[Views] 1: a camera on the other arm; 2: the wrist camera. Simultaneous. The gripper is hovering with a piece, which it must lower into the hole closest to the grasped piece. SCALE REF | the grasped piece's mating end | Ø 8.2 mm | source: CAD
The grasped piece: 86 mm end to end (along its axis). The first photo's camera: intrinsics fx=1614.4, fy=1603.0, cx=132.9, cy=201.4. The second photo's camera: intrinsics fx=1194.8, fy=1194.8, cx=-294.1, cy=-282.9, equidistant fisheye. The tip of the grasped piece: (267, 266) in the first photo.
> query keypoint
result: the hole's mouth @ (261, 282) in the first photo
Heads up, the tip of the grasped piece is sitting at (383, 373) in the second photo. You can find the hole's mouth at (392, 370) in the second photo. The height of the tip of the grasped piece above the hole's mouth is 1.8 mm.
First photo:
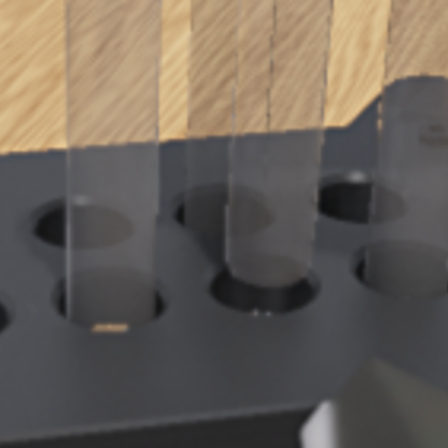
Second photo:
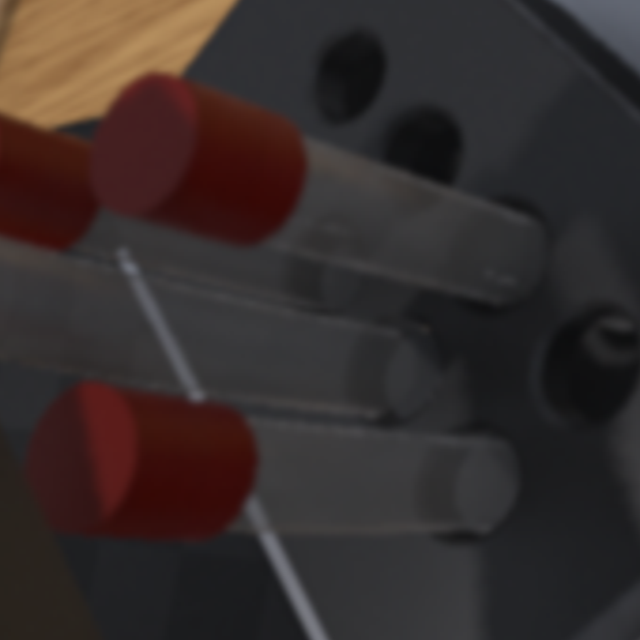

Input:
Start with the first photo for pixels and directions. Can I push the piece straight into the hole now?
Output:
Yes. It's lined up and straight, so push it straight in.
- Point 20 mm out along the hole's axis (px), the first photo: (273, 93)
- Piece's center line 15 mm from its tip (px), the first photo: (277, 125)
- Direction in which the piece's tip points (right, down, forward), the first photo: [-0.02, 0.88, 0.48]
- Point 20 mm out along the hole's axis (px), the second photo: (263, 348)
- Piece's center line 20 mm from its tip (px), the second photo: (252, 351)
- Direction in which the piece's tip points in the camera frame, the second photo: [0.87, 0.42, 0.25]
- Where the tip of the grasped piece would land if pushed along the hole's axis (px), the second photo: (393, 374)
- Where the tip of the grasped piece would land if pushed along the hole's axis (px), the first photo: (266, 282)
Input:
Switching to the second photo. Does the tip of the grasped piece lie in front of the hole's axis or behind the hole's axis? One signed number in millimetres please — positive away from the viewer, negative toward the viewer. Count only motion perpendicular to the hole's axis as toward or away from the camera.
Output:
0
